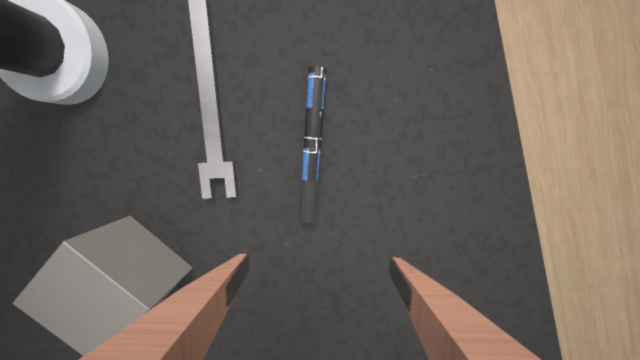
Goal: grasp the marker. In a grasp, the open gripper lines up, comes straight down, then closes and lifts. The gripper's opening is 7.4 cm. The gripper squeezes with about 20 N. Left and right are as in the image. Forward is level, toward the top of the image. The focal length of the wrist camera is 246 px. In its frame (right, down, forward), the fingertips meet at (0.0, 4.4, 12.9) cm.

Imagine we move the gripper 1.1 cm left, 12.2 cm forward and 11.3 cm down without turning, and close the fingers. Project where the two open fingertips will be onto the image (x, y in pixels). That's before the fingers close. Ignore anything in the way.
(267, 75) and (348, 77)

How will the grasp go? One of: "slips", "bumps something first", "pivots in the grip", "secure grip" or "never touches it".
secure grip
